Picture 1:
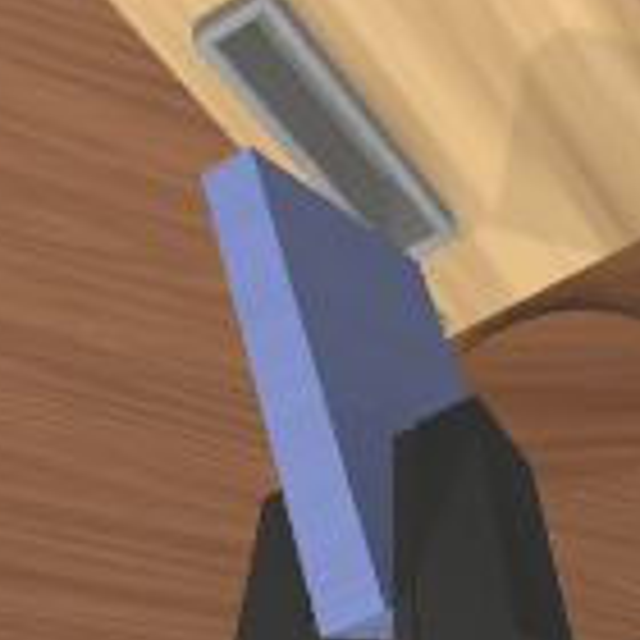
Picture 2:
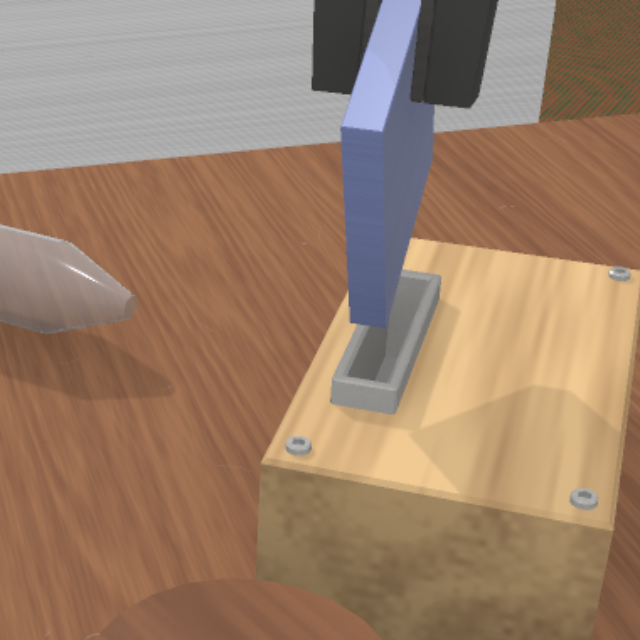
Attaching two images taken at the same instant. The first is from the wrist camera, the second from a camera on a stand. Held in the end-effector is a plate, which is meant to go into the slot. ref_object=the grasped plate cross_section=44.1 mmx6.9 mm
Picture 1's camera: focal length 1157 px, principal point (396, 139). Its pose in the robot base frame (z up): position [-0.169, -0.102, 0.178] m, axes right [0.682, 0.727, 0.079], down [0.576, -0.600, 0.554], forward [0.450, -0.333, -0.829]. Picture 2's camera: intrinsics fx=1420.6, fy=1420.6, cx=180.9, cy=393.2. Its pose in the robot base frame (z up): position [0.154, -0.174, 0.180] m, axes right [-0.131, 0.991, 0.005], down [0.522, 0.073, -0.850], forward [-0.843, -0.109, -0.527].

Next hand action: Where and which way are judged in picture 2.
Swing the plate's back end 4° right and 25° farther from the camera, pivoting on its leading end. Move the plate 1.1 mm right and 1.8 mm closer to the camera. Then guide it straight in.
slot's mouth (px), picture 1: (333, 147)
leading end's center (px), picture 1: (322, 221)
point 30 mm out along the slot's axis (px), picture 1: (341, 287)
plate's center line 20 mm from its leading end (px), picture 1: (366, 360)
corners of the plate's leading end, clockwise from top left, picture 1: (200, 172), (249, 143), (418, 260), (378, 282)
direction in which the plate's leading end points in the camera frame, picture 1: [-0.30, -0.79, 0.54]
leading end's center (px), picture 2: (392, 237)
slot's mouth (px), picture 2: (390, 323)
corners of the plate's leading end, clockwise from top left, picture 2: (399, 154), (432, 158), (385, 329), (349, 323)
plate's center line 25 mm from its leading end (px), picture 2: (392, 148)
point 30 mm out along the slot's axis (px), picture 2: (403, 184)
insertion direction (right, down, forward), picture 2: [-0.01, 0.85, 0.53]
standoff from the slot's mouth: 17.9 mm
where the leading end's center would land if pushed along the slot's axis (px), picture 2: (385, 318)
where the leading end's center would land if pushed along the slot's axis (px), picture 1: (318, 144)
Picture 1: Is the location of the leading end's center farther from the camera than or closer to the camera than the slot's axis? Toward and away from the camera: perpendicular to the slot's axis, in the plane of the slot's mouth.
closer
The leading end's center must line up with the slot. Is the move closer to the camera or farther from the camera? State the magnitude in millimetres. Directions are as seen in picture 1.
0.7 mm farther
